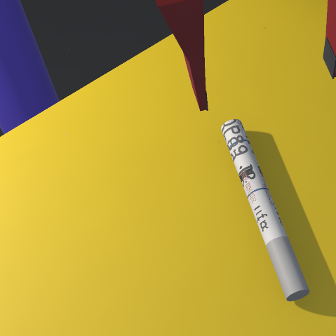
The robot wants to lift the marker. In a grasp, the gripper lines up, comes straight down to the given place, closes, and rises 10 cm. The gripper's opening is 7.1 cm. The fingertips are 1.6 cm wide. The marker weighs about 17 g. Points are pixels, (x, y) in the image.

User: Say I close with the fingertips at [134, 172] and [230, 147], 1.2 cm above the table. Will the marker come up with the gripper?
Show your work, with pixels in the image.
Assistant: Way in: a finger hits the marker at [233, 136].
Answer: No.
